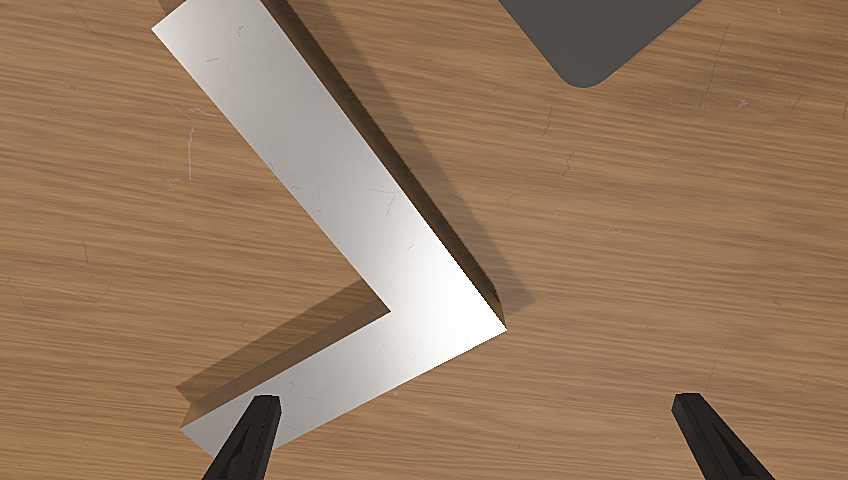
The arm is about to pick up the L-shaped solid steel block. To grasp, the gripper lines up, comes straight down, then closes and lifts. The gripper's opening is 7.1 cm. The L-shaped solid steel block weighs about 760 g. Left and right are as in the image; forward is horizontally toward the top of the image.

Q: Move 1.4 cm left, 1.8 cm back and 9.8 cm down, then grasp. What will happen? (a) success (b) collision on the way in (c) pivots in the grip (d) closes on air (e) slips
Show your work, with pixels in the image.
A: Open fingertips: (305, 232) and (516, 232)
Their height above the table: 0.6 cm
Way in: clear.
The fingers overlap it by 0.8 cm from their tips.
Width at the pads: 3.6 cm
Once gripped, the pads press on it about 30° from head-on.
Weight: about 760 g
Center of mass: (332, 280), 2.7 cm horizontally from the middle of where it's gripped
That's more twist than the pads can resist.
Answer: c
